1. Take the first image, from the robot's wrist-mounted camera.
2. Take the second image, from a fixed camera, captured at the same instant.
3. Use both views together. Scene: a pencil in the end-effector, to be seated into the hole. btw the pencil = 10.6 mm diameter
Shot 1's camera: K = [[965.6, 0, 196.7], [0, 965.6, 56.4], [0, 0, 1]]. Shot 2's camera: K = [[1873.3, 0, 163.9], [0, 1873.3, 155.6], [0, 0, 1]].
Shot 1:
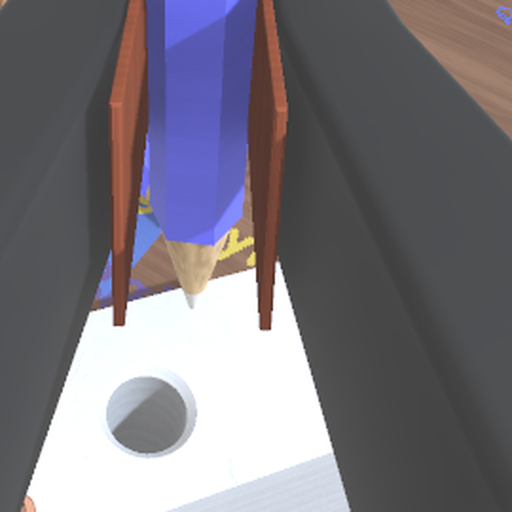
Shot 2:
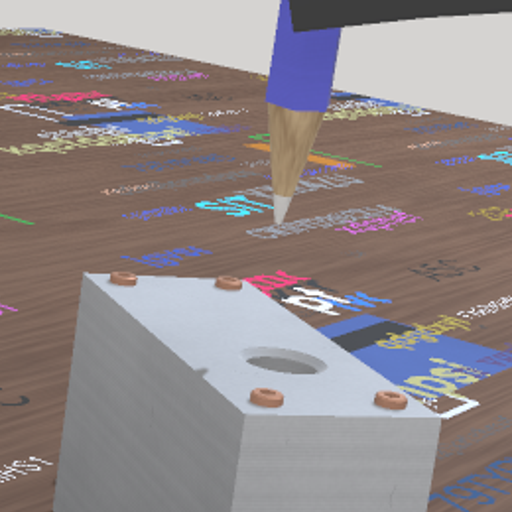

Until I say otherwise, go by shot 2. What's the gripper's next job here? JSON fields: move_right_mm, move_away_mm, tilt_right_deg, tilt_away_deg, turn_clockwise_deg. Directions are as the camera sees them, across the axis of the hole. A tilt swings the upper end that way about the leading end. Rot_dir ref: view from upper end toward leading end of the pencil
{"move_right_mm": 3.8, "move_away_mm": -3.3, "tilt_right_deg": -1, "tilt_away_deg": 7, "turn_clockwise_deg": 0}
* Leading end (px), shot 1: (193, 305)
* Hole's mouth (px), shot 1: (147, 409)
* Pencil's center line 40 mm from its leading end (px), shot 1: (199, 78)
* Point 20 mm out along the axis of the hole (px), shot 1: (164, 330)
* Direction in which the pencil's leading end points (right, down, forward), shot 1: [-0.02, 0.74, 0.68]
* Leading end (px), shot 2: (278, 223)
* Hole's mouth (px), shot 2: (283, 360)
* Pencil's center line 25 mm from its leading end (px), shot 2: (303, 65)
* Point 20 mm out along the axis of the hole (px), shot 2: (302, 233)
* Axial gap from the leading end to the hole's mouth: 20.4 mm
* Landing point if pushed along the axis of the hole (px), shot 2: (259, 350)
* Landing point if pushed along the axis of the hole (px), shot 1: (173, 386)
